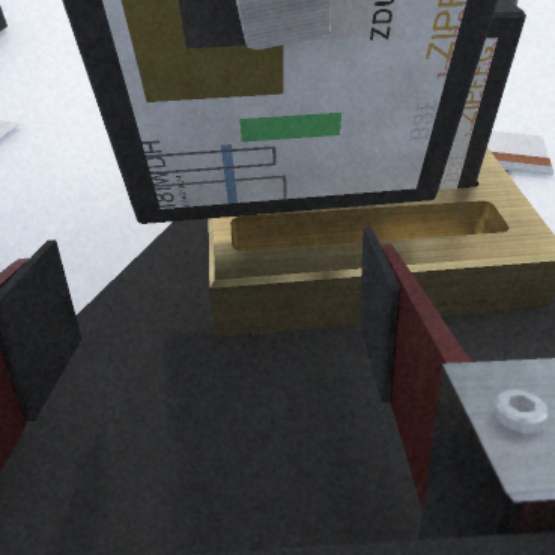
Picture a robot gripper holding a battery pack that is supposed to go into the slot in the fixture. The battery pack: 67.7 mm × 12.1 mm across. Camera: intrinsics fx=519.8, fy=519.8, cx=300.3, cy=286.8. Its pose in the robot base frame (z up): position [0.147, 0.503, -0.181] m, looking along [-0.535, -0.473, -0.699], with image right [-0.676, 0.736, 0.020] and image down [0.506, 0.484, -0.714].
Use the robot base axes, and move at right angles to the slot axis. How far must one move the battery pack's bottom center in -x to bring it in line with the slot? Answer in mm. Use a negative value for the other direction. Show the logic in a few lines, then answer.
Move right ≈ 20.1 mm, along [-0.61, 0.79, 0.00]
Move away from the camera ≈ 5.2 mm, along [-0.79, -0.61, 0.00]
x: 20.1 × -0.61 + 5.2 × -0.79 = -16.4 mm
=> 16.4
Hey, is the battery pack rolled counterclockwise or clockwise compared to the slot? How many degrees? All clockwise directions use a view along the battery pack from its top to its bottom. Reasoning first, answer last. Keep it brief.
Across its bottom, its midline runs from (142, 207) to (426, 184)
Matched to the slot, that would run from (142, 207) to (426, 184)
So it's rolled about 0°
=> 0°
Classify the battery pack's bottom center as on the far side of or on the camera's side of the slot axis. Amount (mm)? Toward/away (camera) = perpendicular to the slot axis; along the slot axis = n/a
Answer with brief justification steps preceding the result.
Bottom at (288, 195), slot at (370, 224)
Gap along the axis ≈ 10.5 mm
Pushed straight in, it lands at (287, 231)
Its miss has a component of 12.9 px towards the camera
Scale that way ≈ 2.49 px/mm
Offset = 12.9 / 2.49 = 5.2 mm
=> camera's side, 5.2 mm
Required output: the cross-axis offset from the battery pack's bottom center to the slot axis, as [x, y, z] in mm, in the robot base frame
[-16.4, 12.7, 0.0]
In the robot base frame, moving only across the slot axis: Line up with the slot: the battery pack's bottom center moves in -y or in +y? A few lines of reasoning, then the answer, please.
Move right ≈ 20.1 mm, along [-0.61, 0.79, 0.00]
Move away from the camera ≈ 5.2 mm, along [-0.79, -0.61, 0.00]
y: 20.1 × 0.79 + 5.2 × -0.61 = 12.7 mm
=> +y
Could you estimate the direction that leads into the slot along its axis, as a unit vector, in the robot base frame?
[0.00, 0.00, -1.00]
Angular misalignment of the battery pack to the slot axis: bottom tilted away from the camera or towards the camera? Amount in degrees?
away, 9°
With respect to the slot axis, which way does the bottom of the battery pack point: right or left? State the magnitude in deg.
left, 1°
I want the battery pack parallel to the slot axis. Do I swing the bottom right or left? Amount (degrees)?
right, 1°
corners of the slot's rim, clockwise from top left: (230, 217), (490, 200), (512, 231), (232, 251)
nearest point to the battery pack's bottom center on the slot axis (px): (375, 188)
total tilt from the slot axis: 9°
